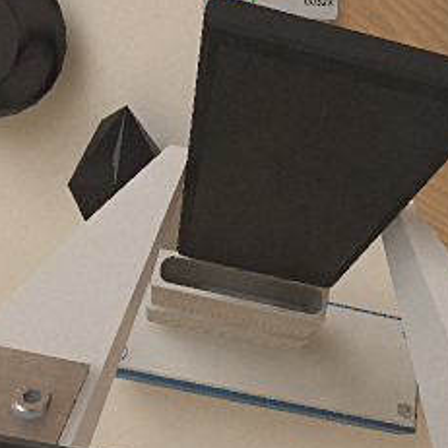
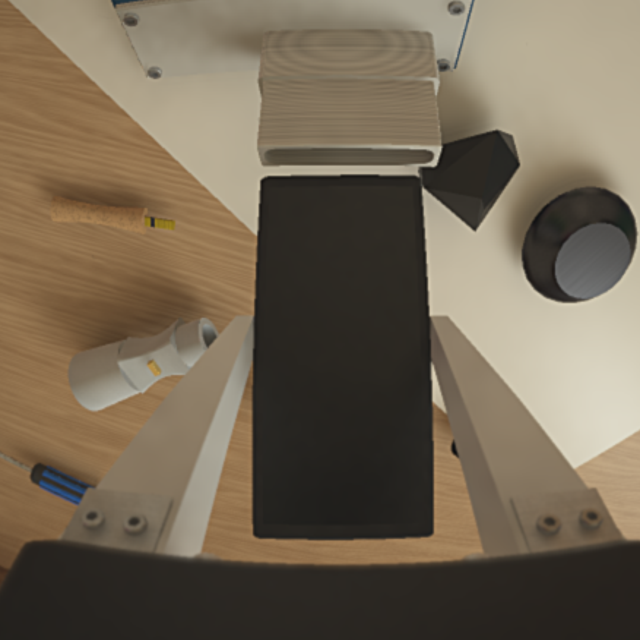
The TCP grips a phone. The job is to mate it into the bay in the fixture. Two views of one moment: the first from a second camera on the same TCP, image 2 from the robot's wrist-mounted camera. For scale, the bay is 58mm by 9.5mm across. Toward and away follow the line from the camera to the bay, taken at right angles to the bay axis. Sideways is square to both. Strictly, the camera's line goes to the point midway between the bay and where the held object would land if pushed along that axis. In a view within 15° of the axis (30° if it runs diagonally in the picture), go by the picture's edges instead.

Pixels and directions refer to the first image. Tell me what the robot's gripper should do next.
Swing the phone's tail end 2.2° toward the viewer, pivoting on its leading end. Shift the phone 0.80 cm toward the viewer. Then slide it straight in.
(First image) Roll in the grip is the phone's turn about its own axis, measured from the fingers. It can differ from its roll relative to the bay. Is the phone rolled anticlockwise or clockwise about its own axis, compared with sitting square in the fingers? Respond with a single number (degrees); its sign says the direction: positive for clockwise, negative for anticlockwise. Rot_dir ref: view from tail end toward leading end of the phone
0.0
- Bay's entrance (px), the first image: [242, 285]
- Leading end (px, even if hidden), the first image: [257, 263]
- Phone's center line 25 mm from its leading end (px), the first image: [269, 236]
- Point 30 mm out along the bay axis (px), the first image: [256, 260]
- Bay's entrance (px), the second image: [349, 155]
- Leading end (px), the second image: [340, 178]
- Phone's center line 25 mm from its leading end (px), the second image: [341, 245]
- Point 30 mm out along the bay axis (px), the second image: [349, 236]
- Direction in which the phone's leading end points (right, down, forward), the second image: [-0.01, -0.97, 0.23]
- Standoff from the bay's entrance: 0.47 cm
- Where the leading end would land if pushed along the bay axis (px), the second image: [340, 167]
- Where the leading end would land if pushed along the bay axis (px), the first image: [255, 266]
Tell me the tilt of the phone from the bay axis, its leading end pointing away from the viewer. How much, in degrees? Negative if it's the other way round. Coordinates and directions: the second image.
-2.4
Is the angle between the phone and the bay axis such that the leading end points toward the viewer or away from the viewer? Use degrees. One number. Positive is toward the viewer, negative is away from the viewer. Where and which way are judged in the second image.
+2.4
